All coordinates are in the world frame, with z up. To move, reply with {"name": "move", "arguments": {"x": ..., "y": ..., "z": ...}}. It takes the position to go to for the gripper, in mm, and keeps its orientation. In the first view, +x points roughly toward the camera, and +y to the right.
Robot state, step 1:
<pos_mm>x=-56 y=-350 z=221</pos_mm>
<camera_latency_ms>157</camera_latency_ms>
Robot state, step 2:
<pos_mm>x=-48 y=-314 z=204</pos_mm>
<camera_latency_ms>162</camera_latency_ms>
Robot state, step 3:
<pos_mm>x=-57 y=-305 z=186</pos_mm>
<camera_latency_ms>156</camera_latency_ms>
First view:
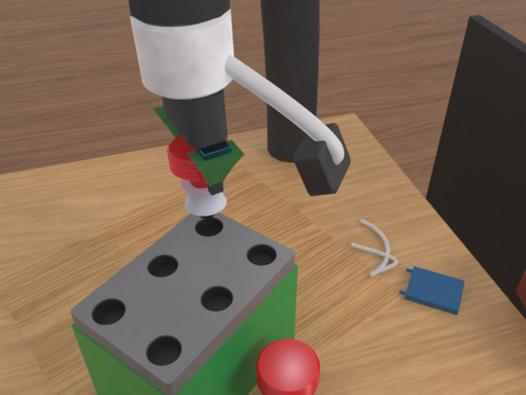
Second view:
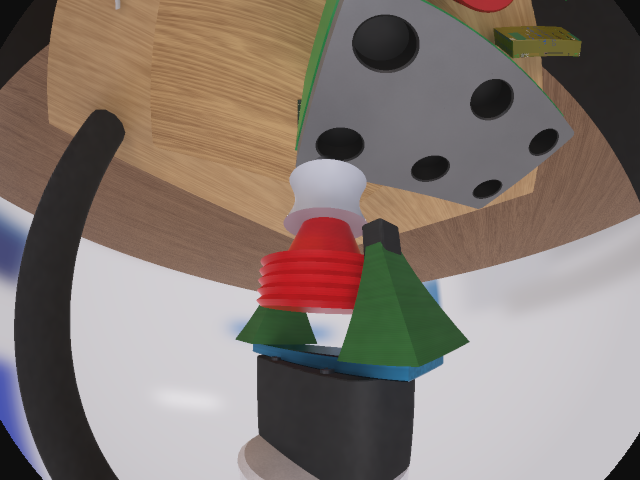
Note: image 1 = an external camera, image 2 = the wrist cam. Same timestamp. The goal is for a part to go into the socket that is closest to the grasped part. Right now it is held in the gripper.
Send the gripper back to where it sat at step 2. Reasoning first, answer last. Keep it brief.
Now at x=-57 y=-305 z=186
Move by x=9 y=-9 z=18
x: -57 + 9 = -48
y: -305 - 9 = -314
z: 186 + 18 = 204
Final answer: {"name": "move", "arguments": {"x": -48, "y": -314, "z": 204}}
